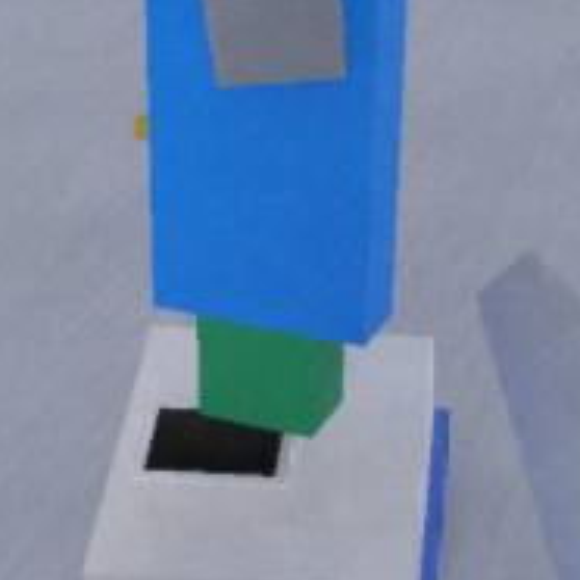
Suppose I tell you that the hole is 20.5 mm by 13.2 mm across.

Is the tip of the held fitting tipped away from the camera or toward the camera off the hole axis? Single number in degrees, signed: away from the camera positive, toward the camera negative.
-17
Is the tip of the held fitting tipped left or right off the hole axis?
Left
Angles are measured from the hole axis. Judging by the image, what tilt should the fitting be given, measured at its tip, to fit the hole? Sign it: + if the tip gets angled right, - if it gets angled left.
7°
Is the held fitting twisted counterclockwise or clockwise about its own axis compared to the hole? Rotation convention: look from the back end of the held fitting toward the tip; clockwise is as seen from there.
Clockwise
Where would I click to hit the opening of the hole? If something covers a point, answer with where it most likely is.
[215, 441]
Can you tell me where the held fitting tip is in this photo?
[270, 410]
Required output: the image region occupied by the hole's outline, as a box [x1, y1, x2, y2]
[142, 407, 286, 477]
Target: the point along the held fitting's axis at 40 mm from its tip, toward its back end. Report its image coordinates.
[273, 163]
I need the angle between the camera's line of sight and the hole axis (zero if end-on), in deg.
43°
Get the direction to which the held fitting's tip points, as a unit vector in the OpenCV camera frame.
[-0.01, 0.90, 0.43]
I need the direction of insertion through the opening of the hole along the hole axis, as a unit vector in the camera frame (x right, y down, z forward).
[0.07, 0.73, 0.68]
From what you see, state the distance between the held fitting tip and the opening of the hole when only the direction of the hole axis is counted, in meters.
0.0043 m
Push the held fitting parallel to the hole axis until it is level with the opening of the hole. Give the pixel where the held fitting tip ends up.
[273, 429]
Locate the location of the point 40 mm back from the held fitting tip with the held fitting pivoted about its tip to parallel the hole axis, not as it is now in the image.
[248, 206]
